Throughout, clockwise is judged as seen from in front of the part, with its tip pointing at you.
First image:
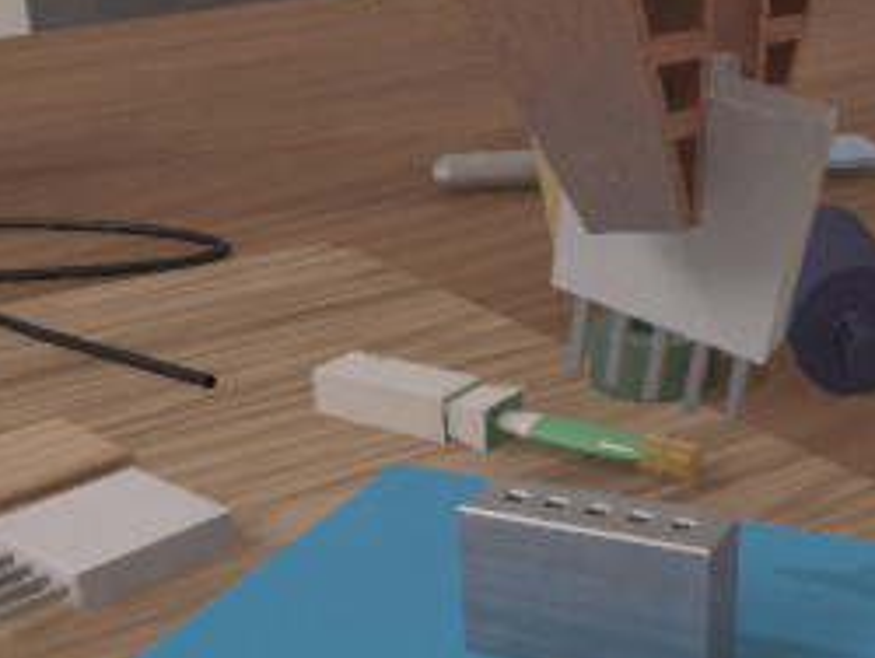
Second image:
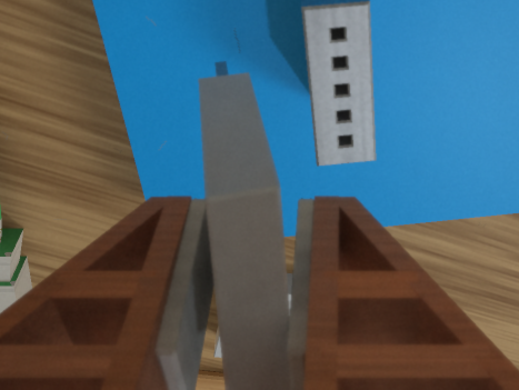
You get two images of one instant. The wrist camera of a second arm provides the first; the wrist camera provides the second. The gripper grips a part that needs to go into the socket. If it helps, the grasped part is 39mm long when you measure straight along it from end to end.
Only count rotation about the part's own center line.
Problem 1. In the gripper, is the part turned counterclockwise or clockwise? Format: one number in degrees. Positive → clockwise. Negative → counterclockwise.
2.5
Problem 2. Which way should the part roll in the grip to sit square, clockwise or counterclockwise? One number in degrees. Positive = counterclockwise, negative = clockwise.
2.5
